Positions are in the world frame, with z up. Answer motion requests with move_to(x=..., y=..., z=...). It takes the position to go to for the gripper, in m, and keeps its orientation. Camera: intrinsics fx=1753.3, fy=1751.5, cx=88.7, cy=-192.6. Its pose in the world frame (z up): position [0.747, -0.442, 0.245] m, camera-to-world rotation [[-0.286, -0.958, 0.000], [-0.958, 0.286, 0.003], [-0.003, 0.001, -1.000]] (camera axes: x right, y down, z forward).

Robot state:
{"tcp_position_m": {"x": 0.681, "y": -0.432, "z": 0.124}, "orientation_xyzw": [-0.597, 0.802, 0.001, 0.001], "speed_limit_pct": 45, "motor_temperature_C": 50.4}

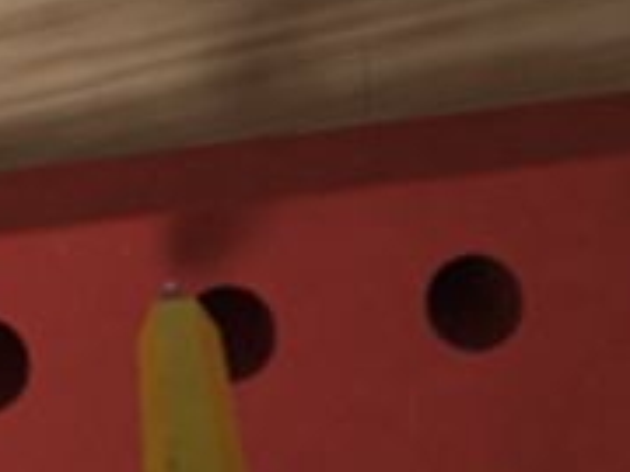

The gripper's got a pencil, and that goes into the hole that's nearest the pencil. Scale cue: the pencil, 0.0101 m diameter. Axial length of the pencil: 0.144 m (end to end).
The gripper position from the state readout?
{"x": 0.681, "y": -0.432, "z": 0.124}
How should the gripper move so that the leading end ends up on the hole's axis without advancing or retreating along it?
move_to(x=0.671, y=-0.437, z=0.124)
